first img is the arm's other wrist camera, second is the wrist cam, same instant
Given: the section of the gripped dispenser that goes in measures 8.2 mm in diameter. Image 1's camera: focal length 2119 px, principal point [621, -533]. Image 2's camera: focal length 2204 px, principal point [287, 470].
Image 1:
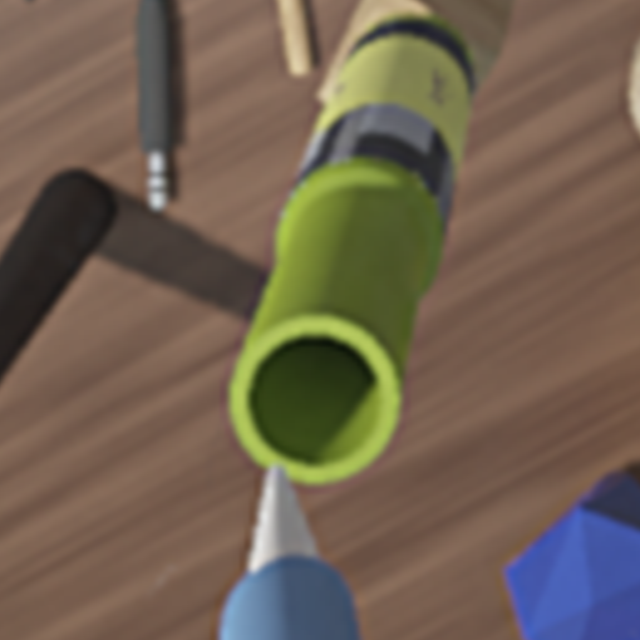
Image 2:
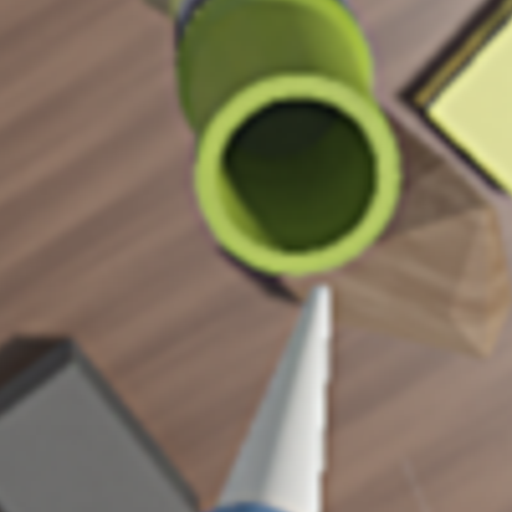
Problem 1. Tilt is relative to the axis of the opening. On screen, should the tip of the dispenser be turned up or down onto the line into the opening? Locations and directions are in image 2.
down
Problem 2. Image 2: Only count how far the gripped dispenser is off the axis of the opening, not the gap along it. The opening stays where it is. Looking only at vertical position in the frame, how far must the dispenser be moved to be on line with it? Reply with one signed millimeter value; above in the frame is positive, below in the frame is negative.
+4.2 mm
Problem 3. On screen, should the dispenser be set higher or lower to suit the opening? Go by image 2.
higher
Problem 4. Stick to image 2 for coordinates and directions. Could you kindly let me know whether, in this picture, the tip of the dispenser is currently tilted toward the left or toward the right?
The tip is tilted toward the right.
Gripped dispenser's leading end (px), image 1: [277, 472]
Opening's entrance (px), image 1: [314, 399]
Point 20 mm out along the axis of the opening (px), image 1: [289, 485]
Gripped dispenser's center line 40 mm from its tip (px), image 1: [289, 614]
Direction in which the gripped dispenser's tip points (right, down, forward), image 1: [-0.18, 0.15, 0.97]
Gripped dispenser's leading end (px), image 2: [319, 294]
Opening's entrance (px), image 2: [298, 176]
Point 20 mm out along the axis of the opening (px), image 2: [311, 231]
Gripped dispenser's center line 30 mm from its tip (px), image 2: [276, 476]
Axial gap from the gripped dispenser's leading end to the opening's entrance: 25.5 mm
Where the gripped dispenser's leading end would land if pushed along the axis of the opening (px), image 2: [301, 217]
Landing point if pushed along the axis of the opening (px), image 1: [311, 364]
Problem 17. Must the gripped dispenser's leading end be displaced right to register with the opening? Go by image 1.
Yes
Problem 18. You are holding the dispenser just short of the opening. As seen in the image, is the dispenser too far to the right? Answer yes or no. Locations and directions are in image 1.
No
